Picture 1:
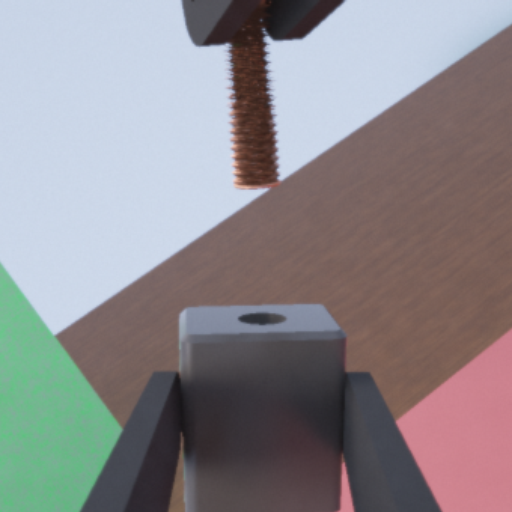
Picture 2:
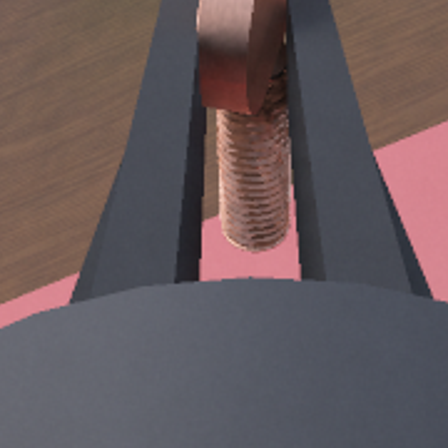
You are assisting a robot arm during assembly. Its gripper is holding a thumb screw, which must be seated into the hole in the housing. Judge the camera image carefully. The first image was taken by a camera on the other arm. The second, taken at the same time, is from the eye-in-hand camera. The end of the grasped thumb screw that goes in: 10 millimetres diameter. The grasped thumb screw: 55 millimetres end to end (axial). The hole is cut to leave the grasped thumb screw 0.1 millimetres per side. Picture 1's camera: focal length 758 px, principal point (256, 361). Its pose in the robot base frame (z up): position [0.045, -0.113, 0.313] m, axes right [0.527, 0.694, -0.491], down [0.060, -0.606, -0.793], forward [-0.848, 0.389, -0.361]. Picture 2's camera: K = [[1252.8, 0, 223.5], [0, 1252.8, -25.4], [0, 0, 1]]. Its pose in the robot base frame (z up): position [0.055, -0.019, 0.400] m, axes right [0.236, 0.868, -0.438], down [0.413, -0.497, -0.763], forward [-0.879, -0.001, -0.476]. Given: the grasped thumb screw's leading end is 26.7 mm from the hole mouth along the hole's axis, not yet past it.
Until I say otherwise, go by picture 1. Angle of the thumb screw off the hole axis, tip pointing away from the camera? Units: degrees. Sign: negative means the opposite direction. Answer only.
4.8
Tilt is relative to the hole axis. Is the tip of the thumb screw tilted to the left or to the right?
The tip is tilted to the right.
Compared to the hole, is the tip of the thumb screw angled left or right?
Right.
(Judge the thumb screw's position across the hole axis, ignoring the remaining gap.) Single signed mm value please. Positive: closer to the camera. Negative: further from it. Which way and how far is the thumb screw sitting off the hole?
-3.1
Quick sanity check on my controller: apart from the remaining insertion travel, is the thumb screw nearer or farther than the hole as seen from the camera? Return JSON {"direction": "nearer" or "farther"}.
{"direction": "farther"}
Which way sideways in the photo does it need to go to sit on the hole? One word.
right
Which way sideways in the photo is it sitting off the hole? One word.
left
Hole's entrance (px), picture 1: (262, 318)
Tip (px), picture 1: (257, 185)
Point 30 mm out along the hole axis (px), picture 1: (262, 169)
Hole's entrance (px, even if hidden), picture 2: (241, 363)
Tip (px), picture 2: (255, 226)
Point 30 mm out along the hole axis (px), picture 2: (257, 227)
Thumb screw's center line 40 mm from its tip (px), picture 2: (252, 14)
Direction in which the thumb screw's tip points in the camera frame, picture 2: [0.03, 0.77, 0.63]
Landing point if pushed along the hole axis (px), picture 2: (241, 345)
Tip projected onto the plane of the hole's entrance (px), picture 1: (257, 314)
